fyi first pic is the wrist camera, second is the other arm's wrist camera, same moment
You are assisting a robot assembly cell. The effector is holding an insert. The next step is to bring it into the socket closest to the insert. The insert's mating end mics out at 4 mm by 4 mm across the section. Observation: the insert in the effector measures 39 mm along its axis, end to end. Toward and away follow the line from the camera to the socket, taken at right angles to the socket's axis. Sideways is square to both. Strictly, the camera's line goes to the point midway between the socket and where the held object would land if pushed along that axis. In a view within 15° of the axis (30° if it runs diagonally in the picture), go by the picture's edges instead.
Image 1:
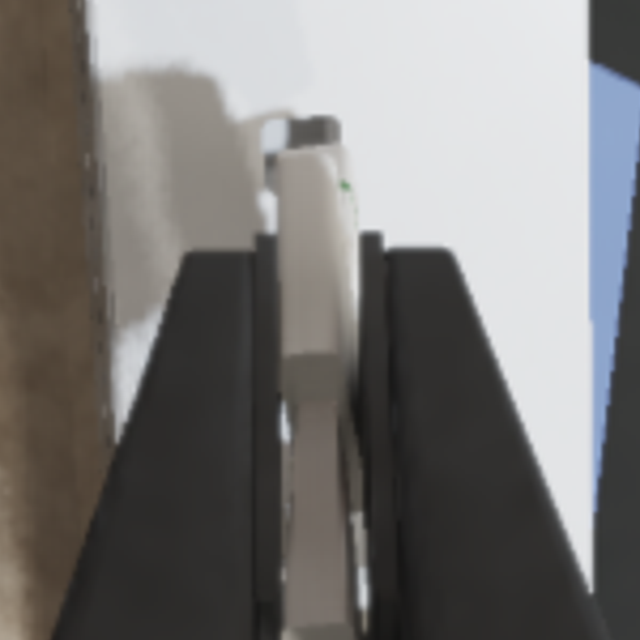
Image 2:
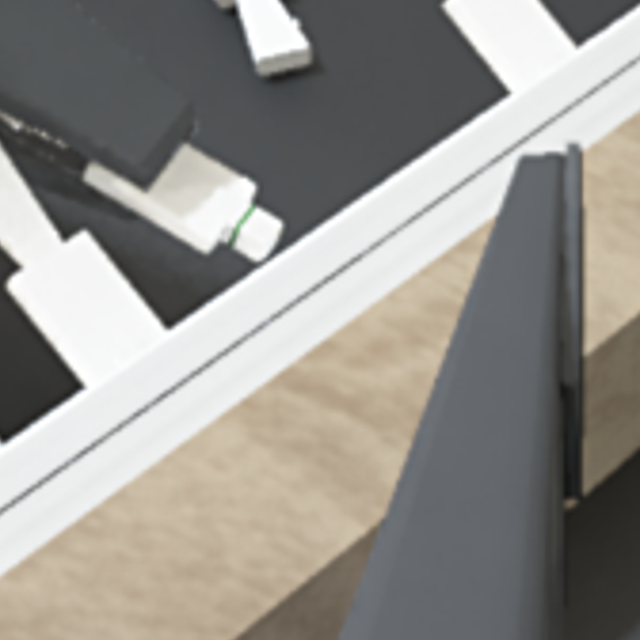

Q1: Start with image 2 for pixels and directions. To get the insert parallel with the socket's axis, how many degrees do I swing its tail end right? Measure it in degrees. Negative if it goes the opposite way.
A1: +20
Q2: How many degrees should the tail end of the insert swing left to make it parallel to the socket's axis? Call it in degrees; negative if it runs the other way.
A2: -20
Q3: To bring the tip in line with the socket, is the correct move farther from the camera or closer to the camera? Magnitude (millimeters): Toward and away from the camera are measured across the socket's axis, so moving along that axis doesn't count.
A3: 0 mm
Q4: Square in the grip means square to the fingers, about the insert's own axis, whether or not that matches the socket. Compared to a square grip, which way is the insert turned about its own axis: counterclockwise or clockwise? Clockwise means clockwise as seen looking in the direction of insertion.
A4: Counterclockwise
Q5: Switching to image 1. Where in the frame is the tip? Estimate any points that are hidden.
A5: (316, 176)
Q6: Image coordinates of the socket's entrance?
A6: (302, 155)
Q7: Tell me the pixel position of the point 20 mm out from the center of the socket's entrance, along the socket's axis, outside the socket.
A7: (375, 274)
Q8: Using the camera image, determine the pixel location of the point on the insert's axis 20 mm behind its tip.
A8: (321, 414)
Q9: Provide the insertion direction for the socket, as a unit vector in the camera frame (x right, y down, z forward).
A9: [-0.18, -0.37, 0.91]
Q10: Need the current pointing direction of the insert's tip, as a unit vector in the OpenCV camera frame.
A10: [-0.01, -0.65, 0.76]
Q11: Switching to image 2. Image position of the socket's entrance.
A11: (291, 268)
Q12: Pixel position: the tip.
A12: (271, 243)
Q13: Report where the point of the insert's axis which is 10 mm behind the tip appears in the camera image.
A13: (196, 198)
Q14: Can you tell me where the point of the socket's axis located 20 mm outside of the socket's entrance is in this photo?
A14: (183, 133)
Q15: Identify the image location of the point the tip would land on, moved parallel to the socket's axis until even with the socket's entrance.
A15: (291, 268)
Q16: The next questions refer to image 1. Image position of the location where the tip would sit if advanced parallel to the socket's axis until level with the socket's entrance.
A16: (303, 155)
